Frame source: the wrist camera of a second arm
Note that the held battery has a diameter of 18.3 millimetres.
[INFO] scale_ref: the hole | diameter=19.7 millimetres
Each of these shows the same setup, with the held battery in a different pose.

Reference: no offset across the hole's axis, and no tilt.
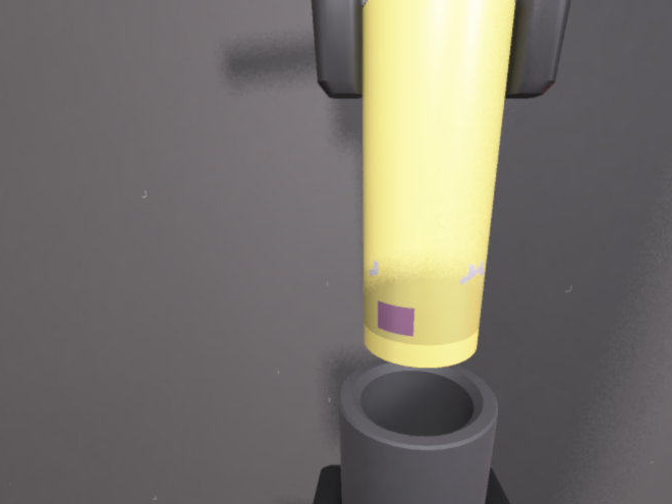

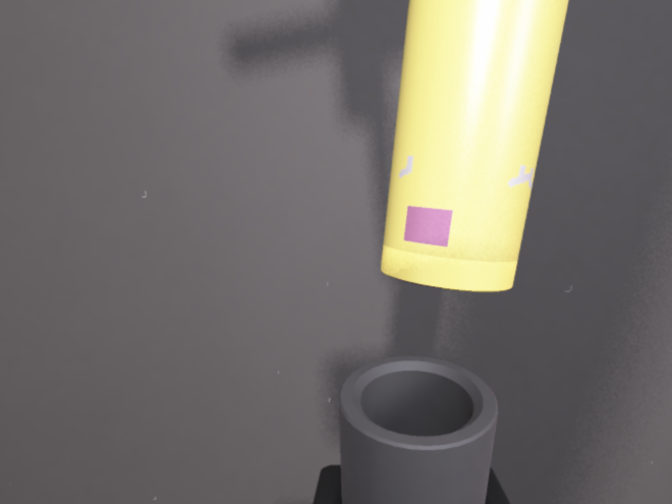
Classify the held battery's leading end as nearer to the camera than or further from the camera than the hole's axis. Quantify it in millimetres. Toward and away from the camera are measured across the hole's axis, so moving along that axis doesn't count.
nearer, 4 mm

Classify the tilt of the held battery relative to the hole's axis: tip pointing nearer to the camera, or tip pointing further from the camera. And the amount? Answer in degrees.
nearer, 7°

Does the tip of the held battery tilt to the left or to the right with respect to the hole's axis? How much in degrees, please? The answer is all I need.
left, 4°
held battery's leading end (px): (444, 278)
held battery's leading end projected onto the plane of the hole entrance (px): (434, 409)
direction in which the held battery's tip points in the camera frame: [-0.10, 0.96, 0.25]
